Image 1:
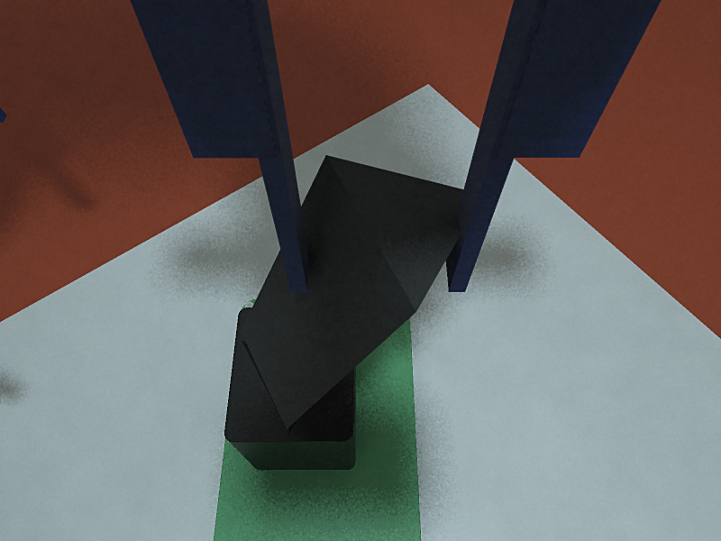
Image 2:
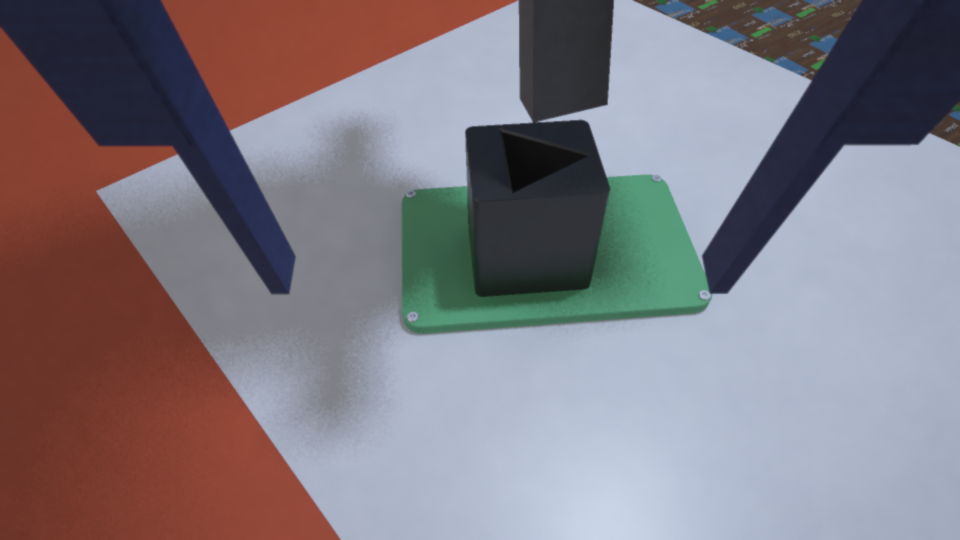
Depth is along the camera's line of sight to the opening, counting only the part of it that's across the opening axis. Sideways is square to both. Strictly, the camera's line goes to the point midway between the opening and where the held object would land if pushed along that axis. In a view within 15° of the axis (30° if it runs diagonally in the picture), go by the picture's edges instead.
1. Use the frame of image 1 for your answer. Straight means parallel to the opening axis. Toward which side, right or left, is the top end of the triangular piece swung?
right
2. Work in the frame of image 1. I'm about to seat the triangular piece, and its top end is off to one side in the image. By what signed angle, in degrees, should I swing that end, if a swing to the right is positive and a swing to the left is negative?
-19.6°
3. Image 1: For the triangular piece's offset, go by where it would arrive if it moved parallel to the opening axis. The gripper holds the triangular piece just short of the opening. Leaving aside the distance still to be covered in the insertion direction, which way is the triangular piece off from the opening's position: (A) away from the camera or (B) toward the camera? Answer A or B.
B
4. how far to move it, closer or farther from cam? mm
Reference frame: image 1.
farther, 7.2 mm
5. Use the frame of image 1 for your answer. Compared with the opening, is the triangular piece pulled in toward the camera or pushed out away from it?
Pulled in
